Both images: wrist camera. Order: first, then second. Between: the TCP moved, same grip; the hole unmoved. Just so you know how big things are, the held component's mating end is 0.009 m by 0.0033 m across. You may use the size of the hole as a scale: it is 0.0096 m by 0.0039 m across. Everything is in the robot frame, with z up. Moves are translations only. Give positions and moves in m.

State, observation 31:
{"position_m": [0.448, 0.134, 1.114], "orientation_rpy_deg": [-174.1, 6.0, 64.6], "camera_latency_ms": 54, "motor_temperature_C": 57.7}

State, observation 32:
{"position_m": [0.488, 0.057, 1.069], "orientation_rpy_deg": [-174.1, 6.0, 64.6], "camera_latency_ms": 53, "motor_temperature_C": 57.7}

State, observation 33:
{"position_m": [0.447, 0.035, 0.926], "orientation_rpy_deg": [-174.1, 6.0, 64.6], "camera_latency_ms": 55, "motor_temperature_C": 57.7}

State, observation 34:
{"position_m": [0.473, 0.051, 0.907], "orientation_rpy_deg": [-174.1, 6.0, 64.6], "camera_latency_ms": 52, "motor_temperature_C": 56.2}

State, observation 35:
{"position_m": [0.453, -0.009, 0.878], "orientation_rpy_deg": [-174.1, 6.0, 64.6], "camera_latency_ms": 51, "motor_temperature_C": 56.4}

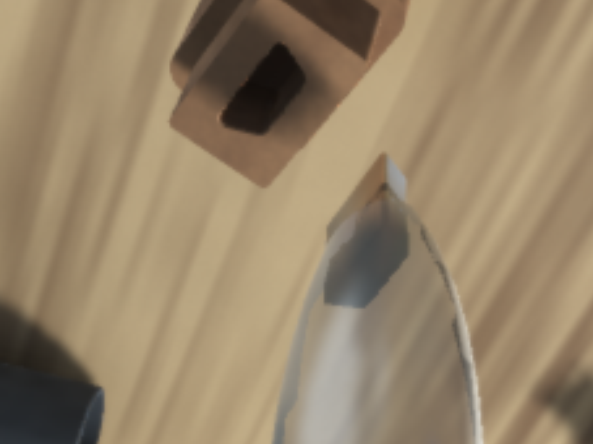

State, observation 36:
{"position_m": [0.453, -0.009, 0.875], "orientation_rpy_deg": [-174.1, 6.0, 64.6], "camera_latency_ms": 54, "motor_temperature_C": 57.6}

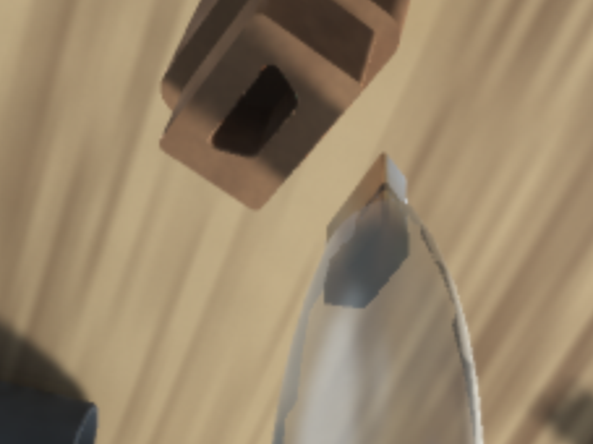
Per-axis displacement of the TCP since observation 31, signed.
[0.005, -0.143, -0.239]

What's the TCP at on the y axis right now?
-0.009

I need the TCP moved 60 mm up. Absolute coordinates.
[0.453, -0.009, 0.935]
